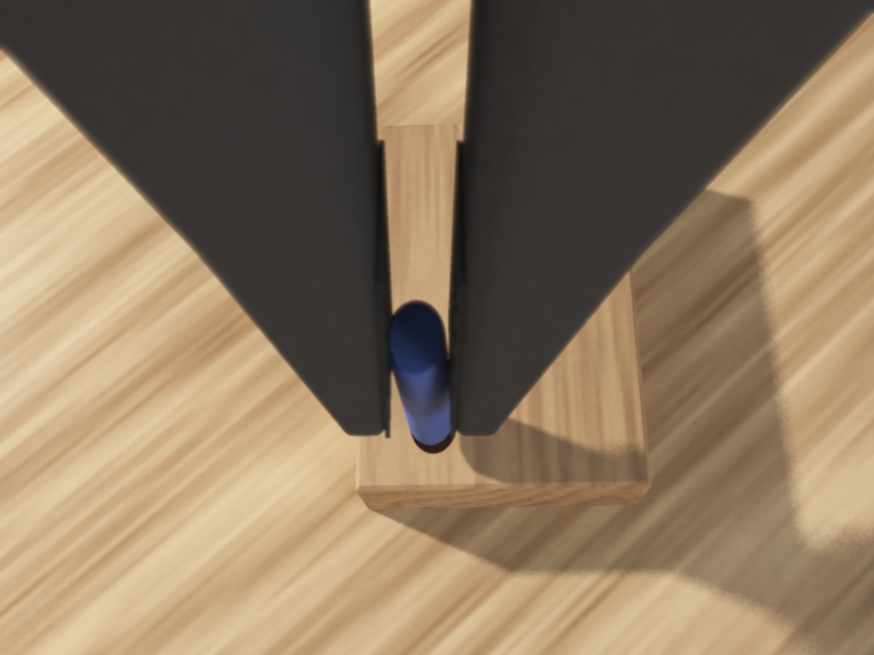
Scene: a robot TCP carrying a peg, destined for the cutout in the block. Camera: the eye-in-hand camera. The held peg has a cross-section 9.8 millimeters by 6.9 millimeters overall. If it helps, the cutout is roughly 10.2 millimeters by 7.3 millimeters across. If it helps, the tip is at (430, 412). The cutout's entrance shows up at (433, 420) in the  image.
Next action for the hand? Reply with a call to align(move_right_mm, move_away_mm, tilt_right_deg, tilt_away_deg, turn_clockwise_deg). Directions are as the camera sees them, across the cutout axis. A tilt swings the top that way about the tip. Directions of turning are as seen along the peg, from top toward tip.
align(0.1, 0.0, 0, 0, 0)
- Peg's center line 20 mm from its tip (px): (421, 369)
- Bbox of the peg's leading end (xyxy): [410, 384, 450, 441]
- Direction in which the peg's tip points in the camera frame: [0.05, 0.36, 0.93]
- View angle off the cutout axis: 15°
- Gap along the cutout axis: 4.4 mm
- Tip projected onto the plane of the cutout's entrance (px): (432, 420)
